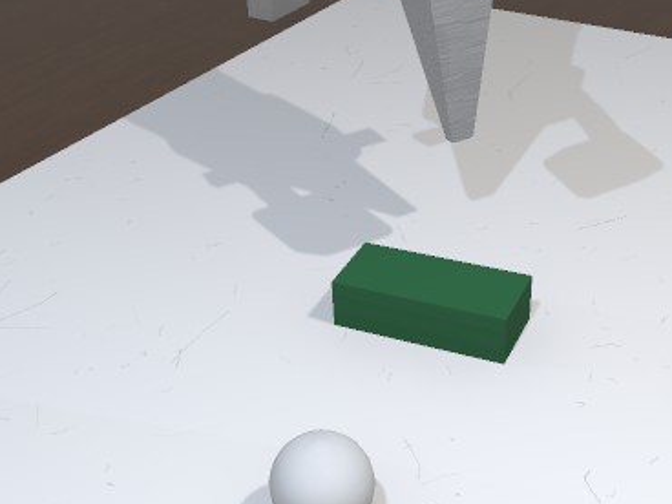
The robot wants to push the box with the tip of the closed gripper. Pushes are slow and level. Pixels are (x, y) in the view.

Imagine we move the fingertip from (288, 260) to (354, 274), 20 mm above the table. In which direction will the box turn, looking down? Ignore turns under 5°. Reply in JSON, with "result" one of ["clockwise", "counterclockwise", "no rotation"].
{"result": "no rotation"}
